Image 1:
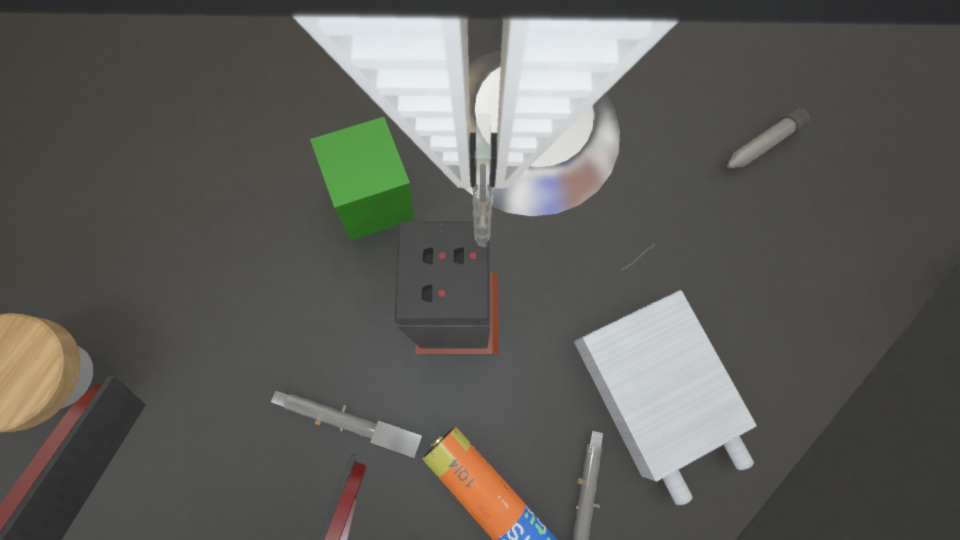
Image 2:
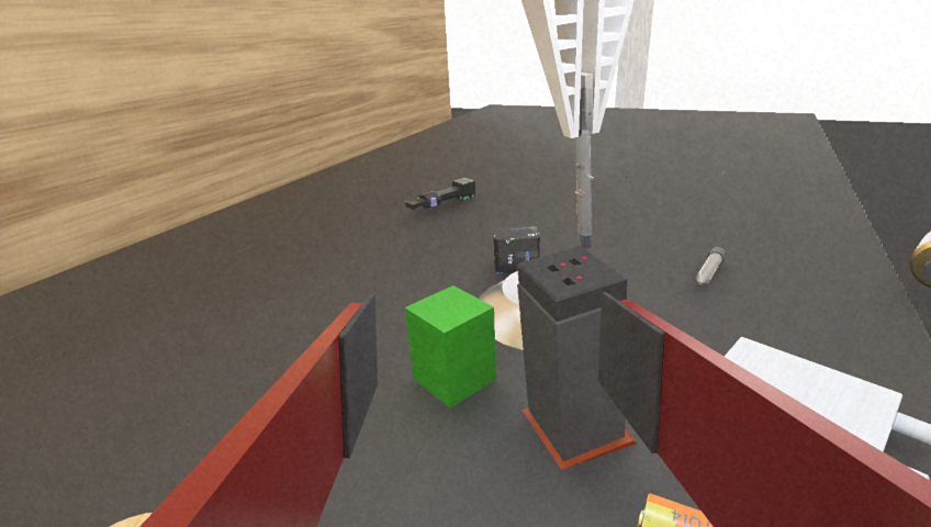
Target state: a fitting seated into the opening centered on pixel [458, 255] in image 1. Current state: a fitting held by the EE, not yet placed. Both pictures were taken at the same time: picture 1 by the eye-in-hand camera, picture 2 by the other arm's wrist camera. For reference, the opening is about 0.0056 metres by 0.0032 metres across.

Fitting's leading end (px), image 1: (482, 239)
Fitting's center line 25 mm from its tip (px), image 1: (482, 210)
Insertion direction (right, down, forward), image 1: [0.00, 0.24, 0.97]
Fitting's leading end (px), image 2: (584, 246)
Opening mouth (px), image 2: (574, 262)
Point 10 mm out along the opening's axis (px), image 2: (573, 238)
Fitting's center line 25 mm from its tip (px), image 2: (583, 185)
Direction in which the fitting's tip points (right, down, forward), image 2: [0.13, 0.88, 0.46]
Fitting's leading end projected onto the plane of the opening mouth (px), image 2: (585, 252)
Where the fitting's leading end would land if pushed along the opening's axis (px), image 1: (481, 242)
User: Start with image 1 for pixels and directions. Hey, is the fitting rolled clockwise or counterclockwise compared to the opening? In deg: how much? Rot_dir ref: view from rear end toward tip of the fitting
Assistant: 1° clockwise
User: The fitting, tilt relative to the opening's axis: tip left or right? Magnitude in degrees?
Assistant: 0°
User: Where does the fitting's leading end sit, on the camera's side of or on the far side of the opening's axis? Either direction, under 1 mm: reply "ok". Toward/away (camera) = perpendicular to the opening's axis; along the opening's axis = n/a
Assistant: Far side
